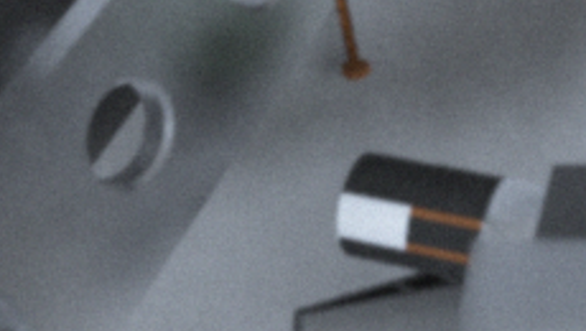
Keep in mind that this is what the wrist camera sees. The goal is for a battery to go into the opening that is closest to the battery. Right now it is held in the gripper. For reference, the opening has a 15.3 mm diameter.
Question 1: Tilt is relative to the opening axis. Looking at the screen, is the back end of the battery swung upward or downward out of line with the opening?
upward
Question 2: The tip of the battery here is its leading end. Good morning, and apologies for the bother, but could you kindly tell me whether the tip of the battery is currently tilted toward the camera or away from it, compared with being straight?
Toward
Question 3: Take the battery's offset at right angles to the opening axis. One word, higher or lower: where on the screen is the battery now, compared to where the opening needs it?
lower
